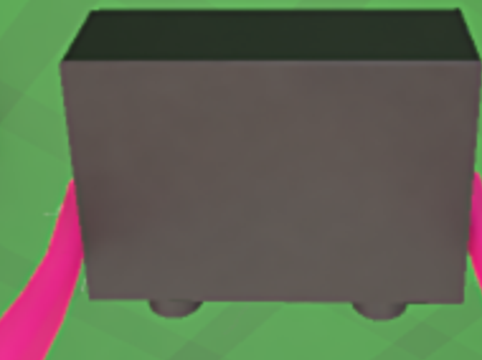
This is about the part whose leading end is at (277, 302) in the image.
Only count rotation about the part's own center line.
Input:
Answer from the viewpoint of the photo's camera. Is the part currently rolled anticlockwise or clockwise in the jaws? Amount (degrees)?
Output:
clockwise, 3°
